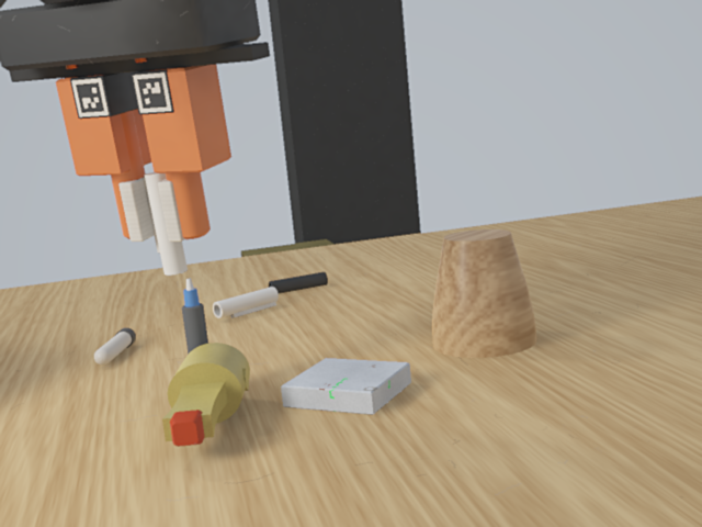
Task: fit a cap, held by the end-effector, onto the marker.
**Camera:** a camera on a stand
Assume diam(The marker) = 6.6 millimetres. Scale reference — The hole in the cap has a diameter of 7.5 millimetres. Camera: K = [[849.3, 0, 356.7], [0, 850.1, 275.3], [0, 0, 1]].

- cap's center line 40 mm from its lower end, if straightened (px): (163, 184)
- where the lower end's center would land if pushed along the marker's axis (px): (177, 279)

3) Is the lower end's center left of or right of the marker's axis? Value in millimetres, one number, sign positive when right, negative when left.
-5

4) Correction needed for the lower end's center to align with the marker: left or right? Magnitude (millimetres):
right, 5 mm
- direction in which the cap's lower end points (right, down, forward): [0.14, 0.96, 0.25]

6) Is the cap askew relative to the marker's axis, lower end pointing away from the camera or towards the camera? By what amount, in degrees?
away, 3 deg
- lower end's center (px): (176, 272)
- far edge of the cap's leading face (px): (175, 269)
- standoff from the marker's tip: 3 mm
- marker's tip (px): (188, 278)
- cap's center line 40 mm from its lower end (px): (158, 185)

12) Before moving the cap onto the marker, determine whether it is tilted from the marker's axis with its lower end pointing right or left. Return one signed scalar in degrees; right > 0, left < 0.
3

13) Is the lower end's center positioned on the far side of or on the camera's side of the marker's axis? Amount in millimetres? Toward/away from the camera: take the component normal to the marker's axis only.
Hard to tell from this view: probably between 3 mm to the camera's side and 9 mm to the far side. A closer look or another angle would help.
